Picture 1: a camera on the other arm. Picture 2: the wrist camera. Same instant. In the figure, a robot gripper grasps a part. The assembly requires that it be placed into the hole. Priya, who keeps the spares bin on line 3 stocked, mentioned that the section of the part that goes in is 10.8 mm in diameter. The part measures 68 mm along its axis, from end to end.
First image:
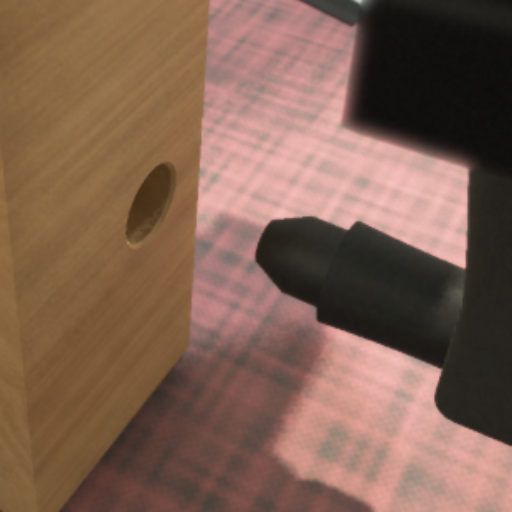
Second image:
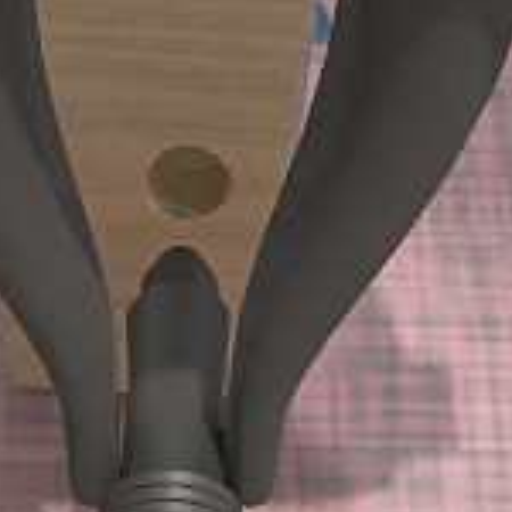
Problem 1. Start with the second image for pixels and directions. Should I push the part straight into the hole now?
Not yet. Move the part 2.7 mm away from the camera. Then push it straight in.
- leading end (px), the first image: [265, 240]
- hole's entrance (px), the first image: [151, 205]
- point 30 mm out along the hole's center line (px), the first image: [348, 292]
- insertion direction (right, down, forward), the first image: [-0.82, -0.35, 0.46]
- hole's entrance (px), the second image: [187, 186]
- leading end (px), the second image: [180, 263]
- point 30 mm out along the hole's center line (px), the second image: [174, 346]
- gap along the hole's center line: 17.8 mm
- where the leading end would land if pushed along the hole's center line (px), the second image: [188, 170]
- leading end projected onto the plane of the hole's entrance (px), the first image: [152, 191]
